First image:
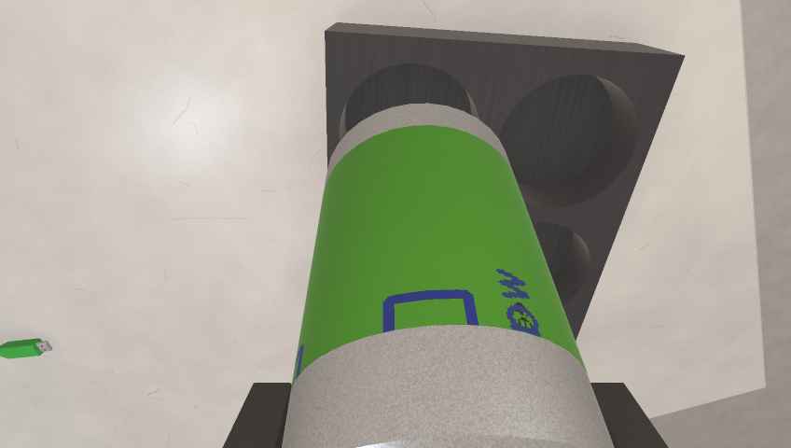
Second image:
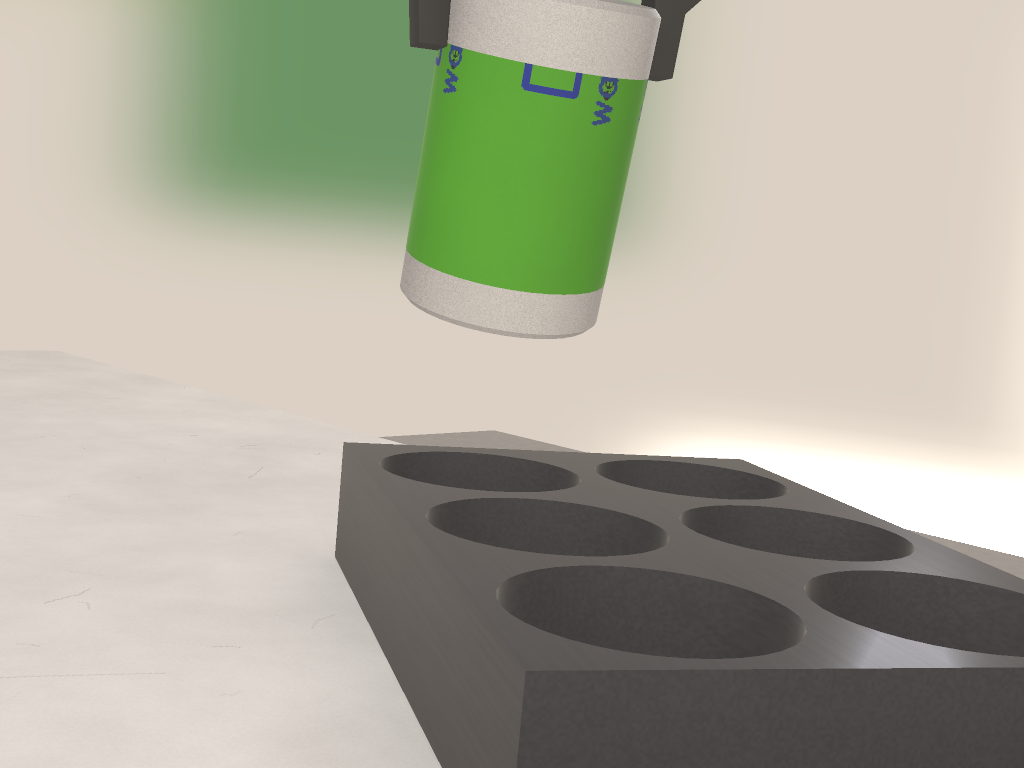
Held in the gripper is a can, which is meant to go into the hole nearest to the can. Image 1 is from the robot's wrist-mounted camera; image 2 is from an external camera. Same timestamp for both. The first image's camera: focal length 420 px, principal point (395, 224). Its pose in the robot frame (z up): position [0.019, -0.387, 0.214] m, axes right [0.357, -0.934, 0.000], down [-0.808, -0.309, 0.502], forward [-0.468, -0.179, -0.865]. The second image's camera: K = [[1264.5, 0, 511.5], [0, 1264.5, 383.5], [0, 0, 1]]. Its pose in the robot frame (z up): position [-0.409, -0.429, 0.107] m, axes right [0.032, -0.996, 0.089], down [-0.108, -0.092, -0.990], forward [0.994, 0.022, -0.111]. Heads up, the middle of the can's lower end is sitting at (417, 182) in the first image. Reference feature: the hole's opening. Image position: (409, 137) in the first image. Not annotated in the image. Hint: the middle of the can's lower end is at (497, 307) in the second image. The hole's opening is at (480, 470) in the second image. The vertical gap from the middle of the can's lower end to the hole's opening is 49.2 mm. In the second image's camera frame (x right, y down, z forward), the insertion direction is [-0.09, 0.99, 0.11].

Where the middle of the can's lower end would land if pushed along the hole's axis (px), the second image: (483, 469)

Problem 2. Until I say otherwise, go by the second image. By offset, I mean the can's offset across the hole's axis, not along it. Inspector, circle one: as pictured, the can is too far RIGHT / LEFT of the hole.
Right

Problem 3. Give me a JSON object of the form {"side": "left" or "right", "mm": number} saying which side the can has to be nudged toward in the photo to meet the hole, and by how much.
{"side": "left", "mm": 0.8}

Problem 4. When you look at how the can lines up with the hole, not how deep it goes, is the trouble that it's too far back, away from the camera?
Yes

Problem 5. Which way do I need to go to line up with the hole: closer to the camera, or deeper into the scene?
Closer to the camera.
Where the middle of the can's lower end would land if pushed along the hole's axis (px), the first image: (412, 135)

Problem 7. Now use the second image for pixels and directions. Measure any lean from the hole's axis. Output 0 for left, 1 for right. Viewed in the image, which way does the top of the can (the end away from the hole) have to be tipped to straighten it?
0
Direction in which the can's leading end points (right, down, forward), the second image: [-0.18, 0.93, 0.32]
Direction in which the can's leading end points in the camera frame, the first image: [-0.02, -0.69, 0.72]

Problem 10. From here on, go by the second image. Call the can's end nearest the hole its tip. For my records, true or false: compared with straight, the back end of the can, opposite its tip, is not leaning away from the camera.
True

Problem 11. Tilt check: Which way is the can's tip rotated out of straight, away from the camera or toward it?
The tip is rotated 12.6° away from the camera.
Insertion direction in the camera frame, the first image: [0.00, -0.50, 0.87]
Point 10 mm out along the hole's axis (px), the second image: (483, 437)
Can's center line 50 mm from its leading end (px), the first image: (428, 309)
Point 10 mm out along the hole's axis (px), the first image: (410, 145)
